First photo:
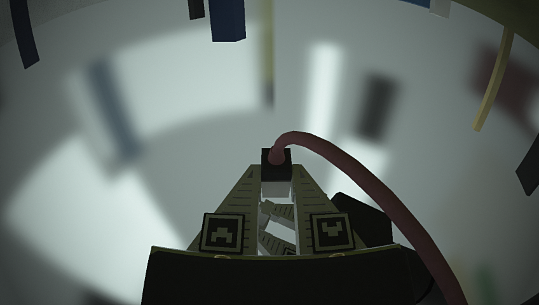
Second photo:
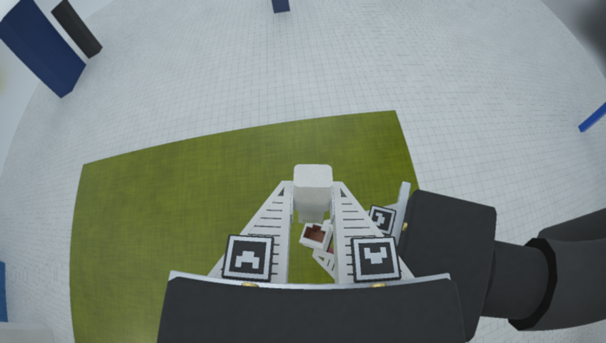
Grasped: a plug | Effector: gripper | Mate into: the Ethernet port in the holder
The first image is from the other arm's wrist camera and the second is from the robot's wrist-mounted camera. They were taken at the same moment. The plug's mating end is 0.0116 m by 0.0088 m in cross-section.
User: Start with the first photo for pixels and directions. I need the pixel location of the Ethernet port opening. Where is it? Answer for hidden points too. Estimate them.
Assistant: (275, 186)

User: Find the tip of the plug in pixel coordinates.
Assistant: (267, 207)

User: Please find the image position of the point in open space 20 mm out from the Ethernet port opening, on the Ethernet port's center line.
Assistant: (274, 202)

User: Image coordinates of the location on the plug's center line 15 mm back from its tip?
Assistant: (261, 218)

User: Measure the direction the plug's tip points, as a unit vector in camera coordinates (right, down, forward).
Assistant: [0.31, -0.71, -0.63]

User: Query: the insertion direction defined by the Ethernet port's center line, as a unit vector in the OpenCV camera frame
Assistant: [0.00, -0.65, -0.76]

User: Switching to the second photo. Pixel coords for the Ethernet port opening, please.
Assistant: (314, 234)

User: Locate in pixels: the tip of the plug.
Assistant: (310, 217)

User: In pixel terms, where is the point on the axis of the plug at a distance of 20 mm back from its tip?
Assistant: (312, 194)

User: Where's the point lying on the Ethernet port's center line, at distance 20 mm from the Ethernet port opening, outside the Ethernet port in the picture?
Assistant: (307, 227)

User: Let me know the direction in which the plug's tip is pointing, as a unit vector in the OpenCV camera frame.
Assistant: [-0.01, 0.65, 0.76]

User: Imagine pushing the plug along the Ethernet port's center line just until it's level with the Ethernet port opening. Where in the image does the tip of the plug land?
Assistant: (318, 227)

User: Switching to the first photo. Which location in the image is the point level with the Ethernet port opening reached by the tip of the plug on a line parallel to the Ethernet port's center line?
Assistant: (267, 187)

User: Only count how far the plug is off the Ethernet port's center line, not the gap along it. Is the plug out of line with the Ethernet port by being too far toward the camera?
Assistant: Yes

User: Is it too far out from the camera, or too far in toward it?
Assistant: Too far in toward the camera, 1.1 mm.

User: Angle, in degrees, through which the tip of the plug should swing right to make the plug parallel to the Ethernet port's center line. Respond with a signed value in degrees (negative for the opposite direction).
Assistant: -18

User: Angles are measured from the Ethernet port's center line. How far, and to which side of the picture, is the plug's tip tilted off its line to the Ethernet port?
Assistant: 18° to the right

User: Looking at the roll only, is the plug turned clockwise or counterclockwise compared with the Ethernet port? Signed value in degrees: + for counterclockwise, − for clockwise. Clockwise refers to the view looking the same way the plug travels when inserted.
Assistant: 20

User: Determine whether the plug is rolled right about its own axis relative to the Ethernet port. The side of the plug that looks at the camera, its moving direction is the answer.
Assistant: no

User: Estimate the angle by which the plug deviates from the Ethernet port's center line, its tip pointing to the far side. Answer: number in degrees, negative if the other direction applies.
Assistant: 8

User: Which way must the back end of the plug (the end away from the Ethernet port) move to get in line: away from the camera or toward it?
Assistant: Away from the camera
